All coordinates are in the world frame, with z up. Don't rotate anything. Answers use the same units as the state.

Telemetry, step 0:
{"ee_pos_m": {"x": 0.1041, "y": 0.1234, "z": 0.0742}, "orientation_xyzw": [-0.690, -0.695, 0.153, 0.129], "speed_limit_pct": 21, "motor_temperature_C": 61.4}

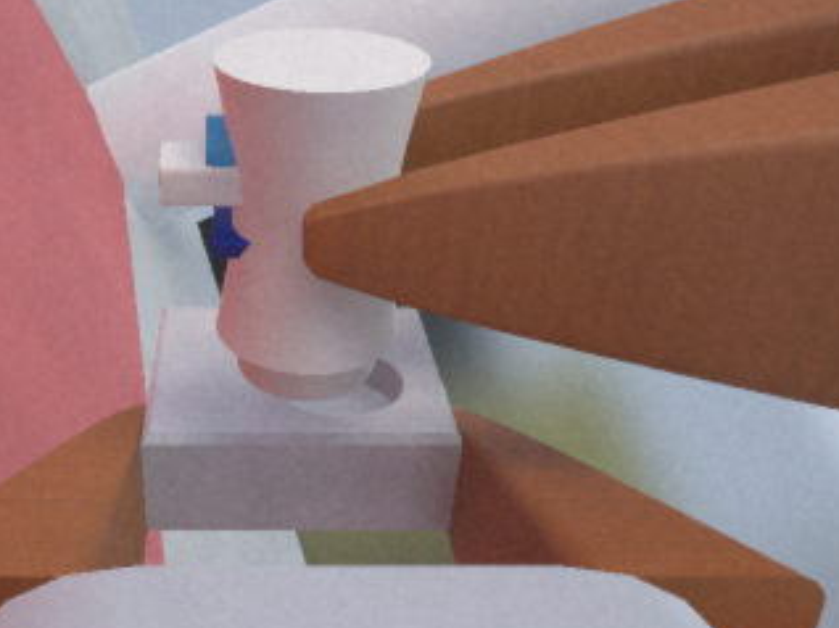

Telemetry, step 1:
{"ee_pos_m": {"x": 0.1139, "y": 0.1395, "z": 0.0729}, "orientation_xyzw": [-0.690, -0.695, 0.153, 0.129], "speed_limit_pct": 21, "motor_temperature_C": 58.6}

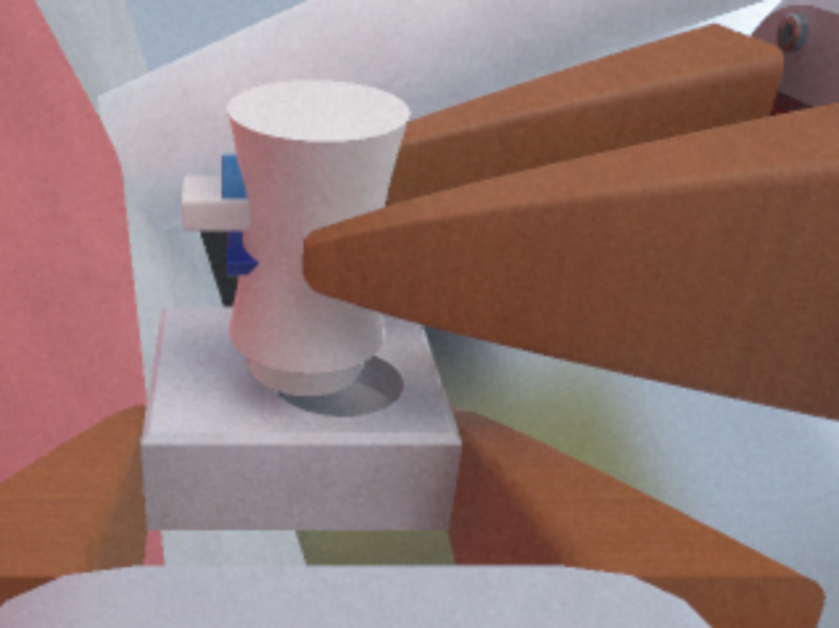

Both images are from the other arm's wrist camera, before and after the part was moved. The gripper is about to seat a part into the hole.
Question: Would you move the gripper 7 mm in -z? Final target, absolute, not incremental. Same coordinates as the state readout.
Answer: {"x": 0.1139, "y": 0.1395, "z": 0.0659}
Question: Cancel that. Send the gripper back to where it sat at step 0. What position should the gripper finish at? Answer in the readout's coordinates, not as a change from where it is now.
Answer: {"x": 0.1041, "y": 0.1234, "z": 0.0742}
